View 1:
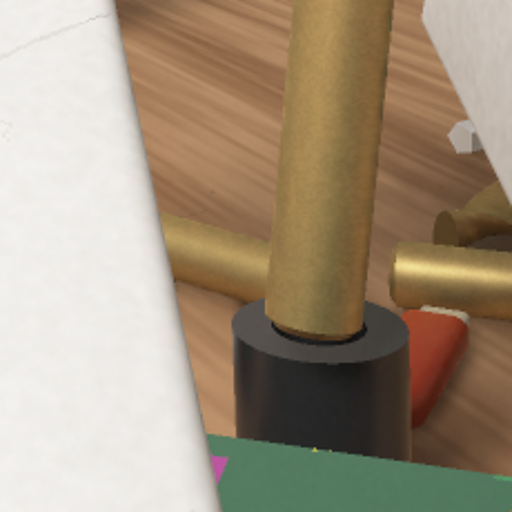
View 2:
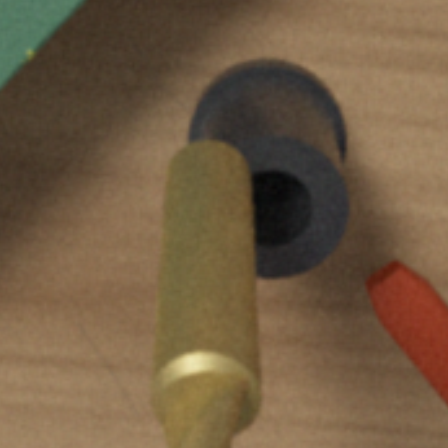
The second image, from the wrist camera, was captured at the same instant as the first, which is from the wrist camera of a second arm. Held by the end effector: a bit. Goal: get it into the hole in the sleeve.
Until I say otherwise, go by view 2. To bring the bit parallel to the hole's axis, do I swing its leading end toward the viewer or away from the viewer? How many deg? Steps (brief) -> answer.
If it were straight, the bit would be seen about 22° from end-on
It's seen about 31° from end-on
Its rear end leans 31 - 22 = 9° away from the viewer, so its leading end points toward the viewer
So: away, 9°

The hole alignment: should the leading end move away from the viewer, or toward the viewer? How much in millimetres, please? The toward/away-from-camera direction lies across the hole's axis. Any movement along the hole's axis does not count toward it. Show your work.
View 2: leading end at (207, 173), hole at (271, 208)
View 1: leading end at (311, 327), hole at (318, 326)
Let g be the gap along the axis, d the offset away from view 2's camera, and s the offset to the right in view 2
s ≈ -9.0 mm
In view 2 it looks -5.3 mm out along the axis: 0.41 g + 0.91 d + 0.06 s = -5.3
In view 1 it looks -0.2 mm out along the axis: 0.92 g + 0.23 d + 0.33 s = -0.2
Solving: g = 4.9 mm, d = -7.4 mm
So: away, 7.4 mm
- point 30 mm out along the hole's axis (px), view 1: (313, 109)
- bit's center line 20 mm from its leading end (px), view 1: (326, 172)
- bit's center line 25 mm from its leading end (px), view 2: (206, 282)
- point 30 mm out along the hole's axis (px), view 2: (277, 311)
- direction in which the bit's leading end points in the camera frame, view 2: [0.01, -0.37, 0.93]
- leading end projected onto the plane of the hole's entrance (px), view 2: (208, 159)
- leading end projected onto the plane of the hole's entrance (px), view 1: (312, 364)

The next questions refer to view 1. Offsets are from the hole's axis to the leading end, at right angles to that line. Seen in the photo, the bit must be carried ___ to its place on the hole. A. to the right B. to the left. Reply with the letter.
A

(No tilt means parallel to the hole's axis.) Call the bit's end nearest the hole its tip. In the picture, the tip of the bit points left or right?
left

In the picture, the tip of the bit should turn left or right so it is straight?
right

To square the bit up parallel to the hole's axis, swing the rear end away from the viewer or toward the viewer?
toward

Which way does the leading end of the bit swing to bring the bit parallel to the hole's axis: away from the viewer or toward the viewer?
away
